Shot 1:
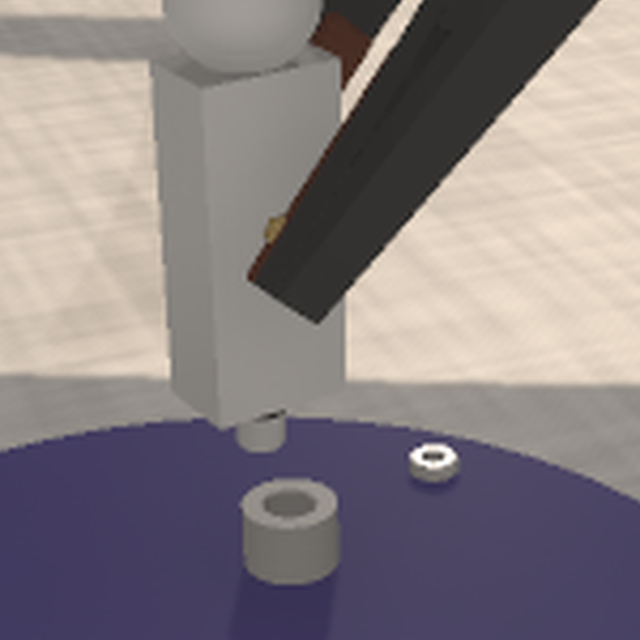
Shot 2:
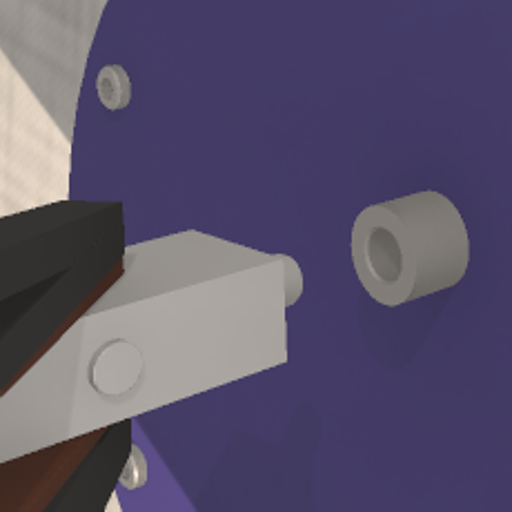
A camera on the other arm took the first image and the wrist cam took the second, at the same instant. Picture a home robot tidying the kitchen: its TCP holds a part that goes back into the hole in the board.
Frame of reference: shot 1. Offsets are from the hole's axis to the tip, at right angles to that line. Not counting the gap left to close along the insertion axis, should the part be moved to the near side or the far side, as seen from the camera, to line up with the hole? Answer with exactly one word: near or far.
far
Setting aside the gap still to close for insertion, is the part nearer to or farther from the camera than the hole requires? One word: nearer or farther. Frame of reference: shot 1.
nearer
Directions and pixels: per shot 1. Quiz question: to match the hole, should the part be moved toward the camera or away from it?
Away from it
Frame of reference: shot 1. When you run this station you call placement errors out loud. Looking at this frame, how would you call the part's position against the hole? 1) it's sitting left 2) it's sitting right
1
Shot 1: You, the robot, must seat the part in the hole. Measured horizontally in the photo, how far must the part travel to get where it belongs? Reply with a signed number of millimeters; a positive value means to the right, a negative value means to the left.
+2.3 mm
